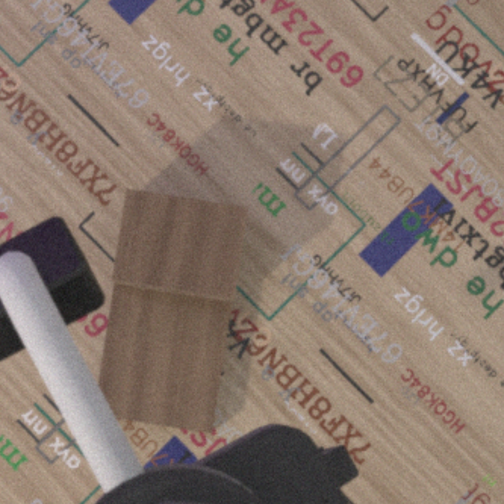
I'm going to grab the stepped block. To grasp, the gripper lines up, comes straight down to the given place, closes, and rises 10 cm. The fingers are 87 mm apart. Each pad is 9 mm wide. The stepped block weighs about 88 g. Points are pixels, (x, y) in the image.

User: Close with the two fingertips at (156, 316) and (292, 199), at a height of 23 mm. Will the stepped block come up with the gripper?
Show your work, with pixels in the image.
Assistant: Way in: clear.
The fingers overlap it by 16 mm from their tips.
They meet a corner or a slope.
That's too steep for friction to hold.
Answer: No
